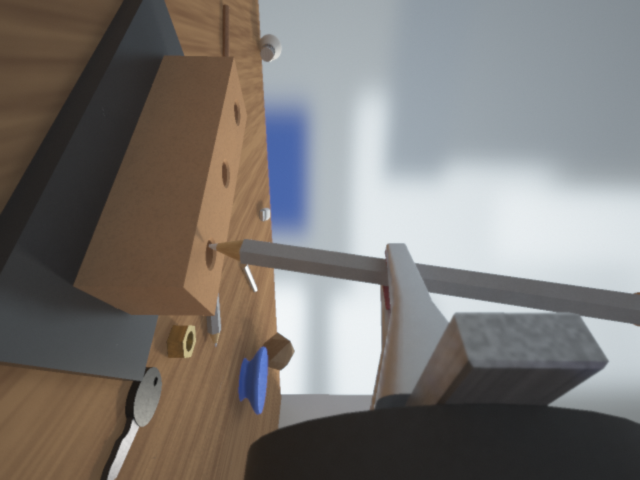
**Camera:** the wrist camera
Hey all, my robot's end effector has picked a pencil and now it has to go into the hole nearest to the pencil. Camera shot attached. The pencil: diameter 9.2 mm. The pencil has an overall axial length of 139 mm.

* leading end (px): (209, 245)
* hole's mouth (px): (211, 254)
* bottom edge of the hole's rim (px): (210, 268)
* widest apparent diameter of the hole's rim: 28 px
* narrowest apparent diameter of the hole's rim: 9 px
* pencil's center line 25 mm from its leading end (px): (281, 256)
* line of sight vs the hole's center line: 72°
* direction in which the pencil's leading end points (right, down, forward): [-0.98, -0.13, 0.16]
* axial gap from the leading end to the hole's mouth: 0.0013 m
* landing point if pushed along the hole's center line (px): (205, 245)
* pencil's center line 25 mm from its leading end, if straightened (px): (284, 246)
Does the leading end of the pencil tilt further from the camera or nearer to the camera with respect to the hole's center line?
further
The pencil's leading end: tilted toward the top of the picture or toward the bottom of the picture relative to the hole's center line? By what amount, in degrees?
7° up
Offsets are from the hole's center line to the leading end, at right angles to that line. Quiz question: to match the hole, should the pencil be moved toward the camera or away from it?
Away from it
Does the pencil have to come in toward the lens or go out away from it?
out
